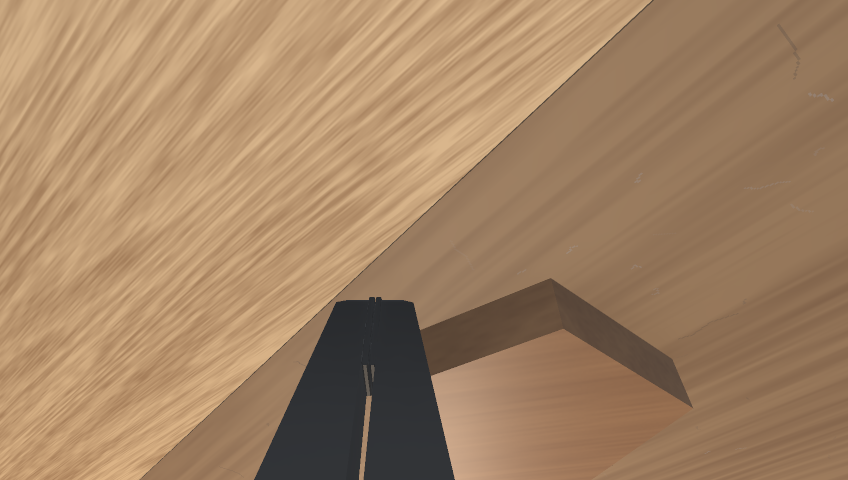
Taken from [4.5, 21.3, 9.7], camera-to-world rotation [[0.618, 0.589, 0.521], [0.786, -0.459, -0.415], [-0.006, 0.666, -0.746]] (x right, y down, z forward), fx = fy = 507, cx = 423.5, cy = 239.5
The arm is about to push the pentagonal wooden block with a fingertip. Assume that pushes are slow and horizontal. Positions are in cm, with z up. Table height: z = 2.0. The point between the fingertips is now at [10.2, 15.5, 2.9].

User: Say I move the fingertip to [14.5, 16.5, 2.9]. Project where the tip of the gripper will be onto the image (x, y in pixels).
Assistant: [528, 387]

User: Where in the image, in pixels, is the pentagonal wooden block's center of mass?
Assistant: [521, 403]

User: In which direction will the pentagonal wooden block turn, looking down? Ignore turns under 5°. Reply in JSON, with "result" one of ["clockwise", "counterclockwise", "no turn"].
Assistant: {"result": "clockwise"}

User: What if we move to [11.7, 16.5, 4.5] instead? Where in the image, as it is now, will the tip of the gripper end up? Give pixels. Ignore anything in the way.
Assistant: [464, 398]
